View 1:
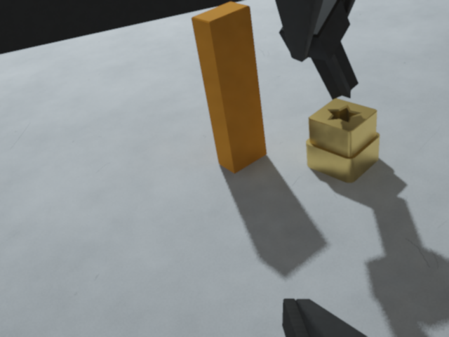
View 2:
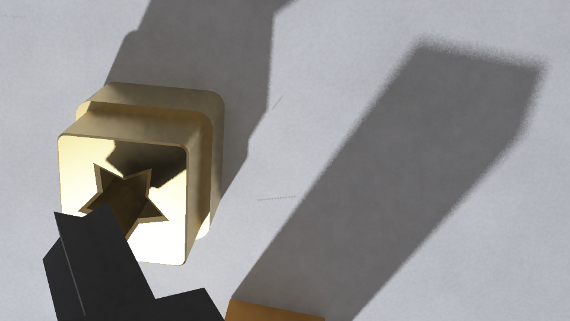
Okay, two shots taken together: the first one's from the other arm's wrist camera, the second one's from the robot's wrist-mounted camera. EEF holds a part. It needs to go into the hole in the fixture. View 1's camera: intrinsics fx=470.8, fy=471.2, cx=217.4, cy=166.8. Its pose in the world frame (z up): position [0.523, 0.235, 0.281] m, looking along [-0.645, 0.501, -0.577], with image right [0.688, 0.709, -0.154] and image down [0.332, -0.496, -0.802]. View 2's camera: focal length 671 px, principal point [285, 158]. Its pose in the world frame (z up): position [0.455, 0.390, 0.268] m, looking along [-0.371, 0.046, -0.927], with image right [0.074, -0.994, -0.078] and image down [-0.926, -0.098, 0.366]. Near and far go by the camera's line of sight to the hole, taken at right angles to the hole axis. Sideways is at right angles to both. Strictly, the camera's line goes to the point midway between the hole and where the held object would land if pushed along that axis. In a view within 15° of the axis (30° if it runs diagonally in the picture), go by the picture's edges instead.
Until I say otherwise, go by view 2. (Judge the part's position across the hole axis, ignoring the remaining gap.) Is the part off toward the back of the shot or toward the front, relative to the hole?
Toward the back
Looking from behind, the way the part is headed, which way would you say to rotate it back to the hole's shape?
Clockwise.
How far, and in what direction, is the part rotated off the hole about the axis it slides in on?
3.6 degrees counterclockwise
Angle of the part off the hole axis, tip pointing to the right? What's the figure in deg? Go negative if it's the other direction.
-24.0
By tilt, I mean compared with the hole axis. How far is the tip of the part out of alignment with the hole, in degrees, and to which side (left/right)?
24.0 degrees, left
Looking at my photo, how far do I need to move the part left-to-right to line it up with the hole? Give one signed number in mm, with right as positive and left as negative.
+2.2 mm
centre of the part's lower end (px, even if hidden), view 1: [343, 89]
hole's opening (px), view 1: [342, 113]
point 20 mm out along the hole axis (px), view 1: [342, 80]
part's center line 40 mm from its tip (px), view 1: [320, 41]
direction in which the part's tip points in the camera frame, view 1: [0.47, 0.45, 0.76]
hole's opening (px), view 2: [123, 202]
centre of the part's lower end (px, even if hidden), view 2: [84, 236]
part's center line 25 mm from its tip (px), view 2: [110, 307]
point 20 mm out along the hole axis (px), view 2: [89, 249]
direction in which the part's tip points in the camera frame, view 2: [-0.42, -0.36, 0.83]
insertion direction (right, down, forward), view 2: [0.08, -0.37, 0.93]
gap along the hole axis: 12.9 mm
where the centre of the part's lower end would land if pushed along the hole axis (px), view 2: [106, 207]
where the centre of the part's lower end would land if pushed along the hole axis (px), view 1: [343, 110]
